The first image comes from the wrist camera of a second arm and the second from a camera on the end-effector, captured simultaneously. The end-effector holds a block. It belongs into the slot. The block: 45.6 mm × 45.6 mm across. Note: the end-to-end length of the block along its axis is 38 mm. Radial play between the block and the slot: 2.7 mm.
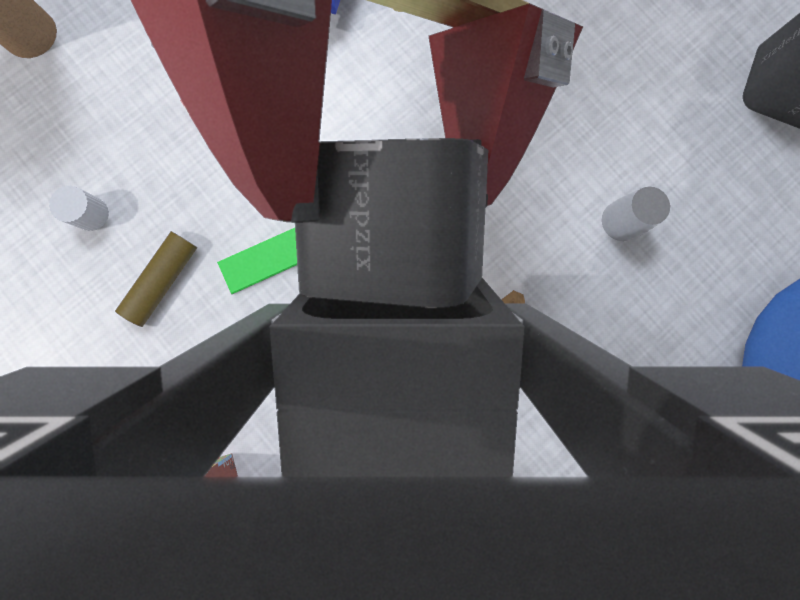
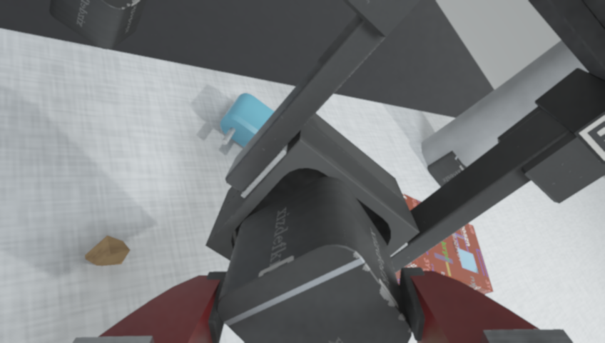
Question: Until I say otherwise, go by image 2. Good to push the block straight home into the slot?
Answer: No. Twist the block 18° counterclockwise, as seen from its back end. Then push it straight in.

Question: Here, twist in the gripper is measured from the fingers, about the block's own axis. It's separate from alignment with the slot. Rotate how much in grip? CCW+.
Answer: -31°

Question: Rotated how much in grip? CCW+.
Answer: +31°
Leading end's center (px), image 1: [397, 283]
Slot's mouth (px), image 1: [397, 293]
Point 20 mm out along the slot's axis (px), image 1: [397, 226]
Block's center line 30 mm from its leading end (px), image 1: [396, 177]
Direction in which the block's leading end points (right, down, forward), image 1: [0.00, 0.97, 0.26]
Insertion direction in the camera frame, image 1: [0.00, 0.97, 0.26]
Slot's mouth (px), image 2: [310, 239]
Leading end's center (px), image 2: [314, 241]
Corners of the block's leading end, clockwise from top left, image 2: [230, 225], [336, 167], [395, 257], [297, 302]
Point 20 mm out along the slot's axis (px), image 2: [310, 275]
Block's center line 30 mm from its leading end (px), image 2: [315, 302]
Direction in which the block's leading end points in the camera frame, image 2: [0.02, -0.45, 0.89]
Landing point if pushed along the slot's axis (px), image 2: [314, 235]
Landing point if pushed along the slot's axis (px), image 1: [397, 295]
